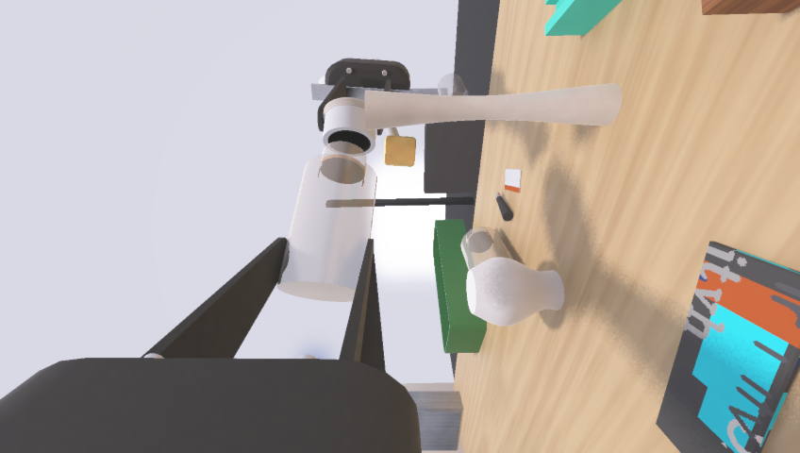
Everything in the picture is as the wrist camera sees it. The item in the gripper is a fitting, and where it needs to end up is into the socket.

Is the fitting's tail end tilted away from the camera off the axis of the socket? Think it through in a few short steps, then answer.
Tip at (345, 155)
50 mm back along its center line: (333, 224)
If it were straight, that would be at (340, 227)
The difference has a component of 2.7 px towards the camera
At about 0.51 px/mm, that's 2.7 / 0.51 = 5.3 mm
Its tail end leans asin(5.3 / 50) = 6° that way, so its tip points away from the camera
Final answer: No
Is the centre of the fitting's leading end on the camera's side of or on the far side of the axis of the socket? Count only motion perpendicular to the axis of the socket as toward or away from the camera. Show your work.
Tip at (345, 155), socket at (349, 143)
Gap along the axis ≈ 16.9 mm
Pushed straight in, it lands at (346, 133)
Its miss has a component of 9.6 px towards the camera
Scale that way ≈ 0.82 px/mm
Offset = 9.6 / 0.82 = 11.7 mm
Final answer: Camera's side
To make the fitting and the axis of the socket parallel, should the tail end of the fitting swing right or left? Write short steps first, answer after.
Tip at (345, 155)
50 mm back along its center line: (333, 224)
If it were straight, that would be at (340, 227)
The difference has a component of 6.8 px left
At about 1.71 px/mm, that's 6.8 / 1.71 = 4.0 mm
Its tail end leans asin(4.0 / 50) = 5° that way, so its tip points right
Final answer: Right
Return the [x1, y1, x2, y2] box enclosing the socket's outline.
[327, 130, 370, 154]
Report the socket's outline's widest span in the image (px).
43
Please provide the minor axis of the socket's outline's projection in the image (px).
23
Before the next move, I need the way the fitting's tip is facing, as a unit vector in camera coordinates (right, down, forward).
[0.07, -0.91, 0.42]
